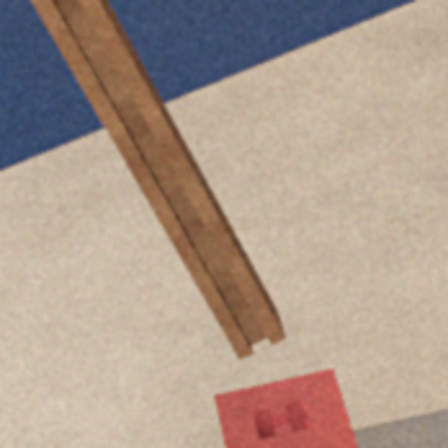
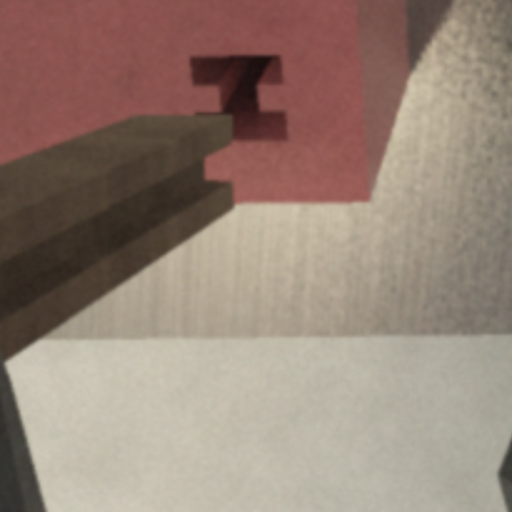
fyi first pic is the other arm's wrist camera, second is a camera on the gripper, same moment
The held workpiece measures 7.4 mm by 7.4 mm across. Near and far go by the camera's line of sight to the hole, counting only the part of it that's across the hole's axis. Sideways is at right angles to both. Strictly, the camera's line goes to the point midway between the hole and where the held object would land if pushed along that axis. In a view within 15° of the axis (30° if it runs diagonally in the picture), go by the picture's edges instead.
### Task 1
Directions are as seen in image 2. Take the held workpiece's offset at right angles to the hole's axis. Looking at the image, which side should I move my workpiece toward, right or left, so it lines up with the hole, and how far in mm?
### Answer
Right, 1 mm

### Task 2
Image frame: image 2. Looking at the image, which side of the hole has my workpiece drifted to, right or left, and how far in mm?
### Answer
Left, 1 mm

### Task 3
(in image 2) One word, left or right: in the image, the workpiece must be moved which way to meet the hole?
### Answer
right

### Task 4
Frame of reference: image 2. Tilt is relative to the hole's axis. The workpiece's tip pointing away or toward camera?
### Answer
away

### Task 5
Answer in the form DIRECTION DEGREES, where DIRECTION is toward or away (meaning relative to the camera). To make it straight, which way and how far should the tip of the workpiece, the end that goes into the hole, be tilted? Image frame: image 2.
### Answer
toward 11.7

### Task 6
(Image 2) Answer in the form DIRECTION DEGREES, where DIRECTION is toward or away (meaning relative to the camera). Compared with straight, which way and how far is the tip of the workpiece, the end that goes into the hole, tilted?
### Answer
away 11.7

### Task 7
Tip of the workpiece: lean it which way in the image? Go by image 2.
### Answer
Left

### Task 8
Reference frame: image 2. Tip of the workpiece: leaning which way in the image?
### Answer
Right
